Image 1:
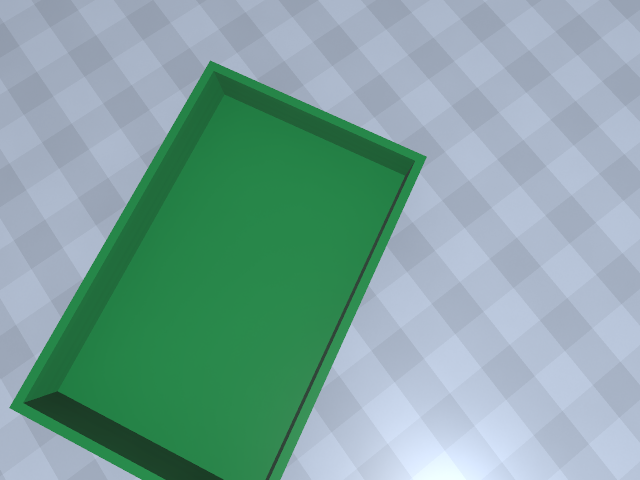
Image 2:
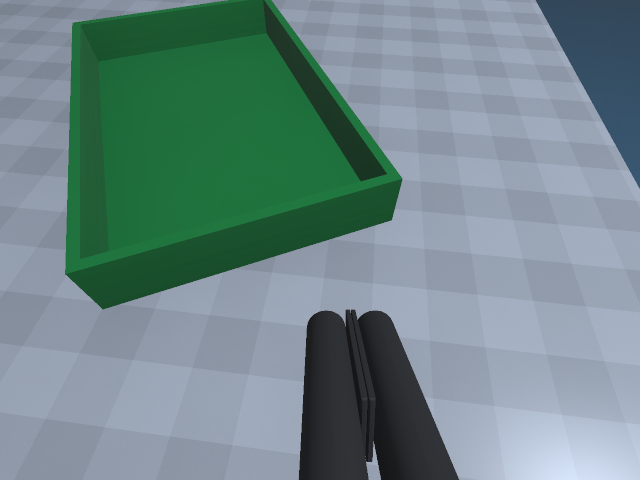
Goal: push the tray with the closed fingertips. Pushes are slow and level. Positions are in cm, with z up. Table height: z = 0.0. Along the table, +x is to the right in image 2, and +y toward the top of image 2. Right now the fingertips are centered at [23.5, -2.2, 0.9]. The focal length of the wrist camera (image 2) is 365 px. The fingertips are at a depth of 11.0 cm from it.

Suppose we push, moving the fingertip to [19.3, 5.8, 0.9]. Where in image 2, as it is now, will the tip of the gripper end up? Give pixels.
[243, 155]

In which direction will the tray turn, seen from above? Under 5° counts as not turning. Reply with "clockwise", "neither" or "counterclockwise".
neither

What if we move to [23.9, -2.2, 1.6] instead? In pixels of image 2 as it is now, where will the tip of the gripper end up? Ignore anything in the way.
[363, 323]
